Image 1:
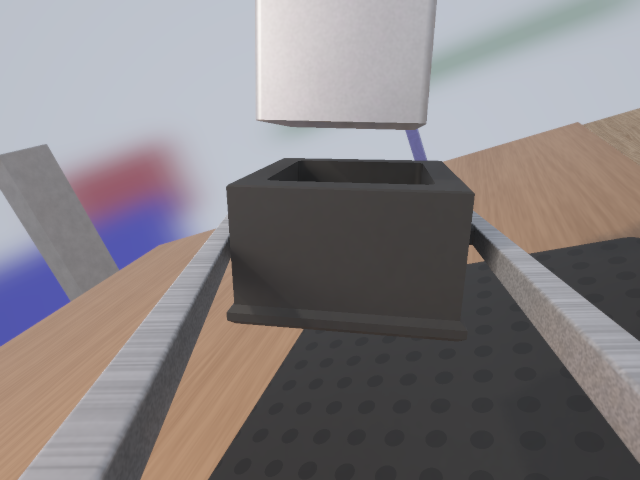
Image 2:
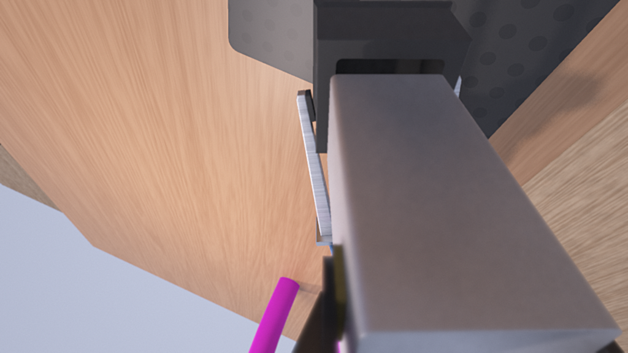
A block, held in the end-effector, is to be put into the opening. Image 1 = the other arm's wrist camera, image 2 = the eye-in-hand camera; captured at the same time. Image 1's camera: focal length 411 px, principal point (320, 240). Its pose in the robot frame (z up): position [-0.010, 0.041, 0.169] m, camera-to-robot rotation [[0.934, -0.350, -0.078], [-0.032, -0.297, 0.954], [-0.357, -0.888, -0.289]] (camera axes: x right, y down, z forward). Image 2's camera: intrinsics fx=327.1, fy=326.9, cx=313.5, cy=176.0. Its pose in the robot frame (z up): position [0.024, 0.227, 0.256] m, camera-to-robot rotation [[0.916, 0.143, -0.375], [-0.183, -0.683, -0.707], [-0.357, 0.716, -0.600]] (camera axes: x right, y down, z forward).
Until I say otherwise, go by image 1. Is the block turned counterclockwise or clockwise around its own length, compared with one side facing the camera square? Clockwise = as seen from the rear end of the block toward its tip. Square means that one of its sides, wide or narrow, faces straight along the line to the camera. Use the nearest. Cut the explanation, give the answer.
Clockwise

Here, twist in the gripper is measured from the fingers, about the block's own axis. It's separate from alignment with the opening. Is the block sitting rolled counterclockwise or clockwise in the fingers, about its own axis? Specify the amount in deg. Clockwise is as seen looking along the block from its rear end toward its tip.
0°

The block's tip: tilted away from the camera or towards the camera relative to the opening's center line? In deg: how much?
5° towards

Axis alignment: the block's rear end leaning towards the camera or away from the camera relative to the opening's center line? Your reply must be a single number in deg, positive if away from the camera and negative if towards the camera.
+5

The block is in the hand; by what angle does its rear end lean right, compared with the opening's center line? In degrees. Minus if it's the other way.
+1
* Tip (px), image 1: (345, 125)
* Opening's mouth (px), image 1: (354, 170)
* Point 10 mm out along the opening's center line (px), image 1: (355, 131)
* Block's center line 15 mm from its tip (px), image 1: (348, 63)
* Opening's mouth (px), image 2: (382, 105)
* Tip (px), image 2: (380, 123)
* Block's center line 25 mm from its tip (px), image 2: (393, 167)
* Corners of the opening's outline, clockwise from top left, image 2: (336, 58), (446, 59), (420, 143), (331, 142)
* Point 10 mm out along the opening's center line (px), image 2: (386, 121)
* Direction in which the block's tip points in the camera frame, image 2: [-0.01, -0.67, 0.75]
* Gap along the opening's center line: 11.4 mm
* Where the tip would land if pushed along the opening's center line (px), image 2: (376, 105)
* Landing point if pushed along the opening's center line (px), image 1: (345, 170)

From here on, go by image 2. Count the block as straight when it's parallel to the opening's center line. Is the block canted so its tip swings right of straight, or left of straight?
Left

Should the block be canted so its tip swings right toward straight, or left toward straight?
Right
